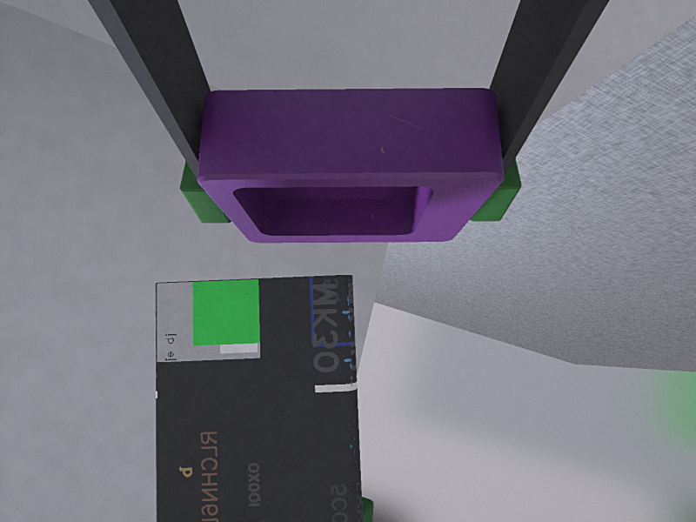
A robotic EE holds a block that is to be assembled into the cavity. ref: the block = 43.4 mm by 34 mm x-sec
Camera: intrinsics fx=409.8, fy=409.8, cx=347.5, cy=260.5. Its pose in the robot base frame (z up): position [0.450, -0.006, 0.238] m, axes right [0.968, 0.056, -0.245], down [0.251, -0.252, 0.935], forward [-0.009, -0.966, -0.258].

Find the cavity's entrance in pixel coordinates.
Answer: [335, 215]
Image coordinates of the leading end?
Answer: [267, 281]
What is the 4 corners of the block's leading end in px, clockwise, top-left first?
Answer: [150, 282], [352, 274], [351, 279], [205, 286]
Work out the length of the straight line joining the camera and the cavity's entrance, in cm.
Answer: 11.0 cm
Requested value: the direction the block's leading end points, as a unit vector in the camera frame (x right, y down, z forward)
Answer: [-0.04, -1.00, 0.08]
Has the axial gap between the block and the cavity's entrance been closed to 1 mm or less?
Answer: No
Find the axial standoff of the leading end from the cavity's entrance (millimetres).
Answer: 17.7 mm
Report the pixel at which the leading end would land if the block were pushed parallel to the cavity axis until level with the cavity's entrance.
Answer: [270, 215]
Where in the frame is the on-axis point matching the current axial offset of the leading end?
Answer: [335, 280]
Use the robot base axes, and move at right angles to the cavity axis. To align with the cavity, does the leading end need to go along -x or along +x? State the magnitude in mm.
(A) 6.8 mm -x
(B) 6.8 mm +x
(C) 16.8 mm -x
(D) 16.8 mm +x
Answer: D
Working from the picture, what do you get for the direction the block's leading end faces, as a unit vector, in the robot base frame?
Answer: [-0.29, 0.17, -0.94]
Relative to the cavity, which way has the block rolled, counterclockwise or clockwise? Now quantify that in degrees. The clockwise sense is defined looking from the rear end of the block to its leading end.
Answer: 0°
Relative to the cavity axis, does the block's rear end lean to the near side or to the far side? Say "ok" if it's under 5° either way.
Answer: Far side
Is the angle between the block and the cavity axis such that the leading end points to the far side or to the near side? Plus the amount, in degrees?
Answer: Near side, 8°
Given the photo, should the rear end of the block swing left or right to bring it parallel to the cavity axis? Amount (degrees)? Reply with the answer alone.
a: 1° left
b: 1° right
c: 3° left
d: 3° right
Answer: c
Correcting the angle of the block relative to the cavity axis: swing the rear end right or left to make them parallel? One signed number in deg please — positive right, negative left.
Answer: -3
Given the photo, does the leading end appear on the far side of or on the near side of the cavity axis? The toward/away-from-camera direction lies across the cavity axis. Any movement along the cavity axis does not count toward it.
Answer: Far side
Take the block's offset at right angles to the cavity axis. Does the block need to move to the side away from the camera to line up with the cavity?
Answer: No
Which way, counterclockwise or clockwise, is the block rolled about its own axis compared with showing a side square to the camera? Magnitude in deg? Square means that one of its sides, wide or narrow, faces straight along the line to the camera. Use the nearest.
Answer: Counterclockwise, 11°
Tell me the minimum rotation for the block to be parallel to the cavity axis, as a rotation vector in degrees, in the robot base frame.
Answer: [-8, -3, 2]
